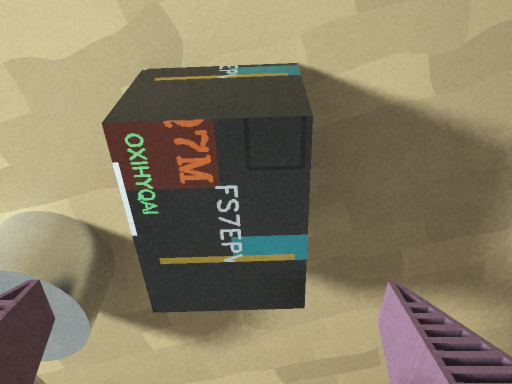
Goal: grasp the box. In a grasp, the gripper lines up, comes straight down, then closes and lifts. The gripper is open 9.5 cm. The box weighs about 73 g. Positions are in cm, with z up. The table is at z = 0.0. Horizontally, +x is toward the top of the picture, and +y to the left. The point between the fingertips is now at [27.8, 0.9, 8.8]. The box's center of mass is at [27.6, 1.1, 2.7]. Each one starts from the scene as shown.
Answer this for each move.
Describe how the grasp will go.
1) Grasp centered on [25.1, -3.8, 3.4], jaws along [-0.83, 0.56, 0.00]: It slips out as the fingers close.
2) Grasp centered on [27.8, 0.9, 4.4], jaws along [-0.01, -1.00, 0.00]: It's held firmly, and lifts cleanly.
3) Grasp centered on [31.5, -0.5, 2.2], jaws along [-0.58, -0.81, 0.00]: It slips out as the fingers close.
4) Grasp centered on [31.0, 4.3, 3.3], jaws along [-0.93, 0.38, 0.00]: It slips out as the fingers close.
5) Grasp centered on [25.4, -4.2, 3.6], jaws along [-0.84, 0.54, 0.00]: It slips out as the fingers close.
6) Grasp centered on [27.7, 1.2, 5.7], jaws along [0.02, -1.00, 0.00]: The fingers miss it, and close on air.
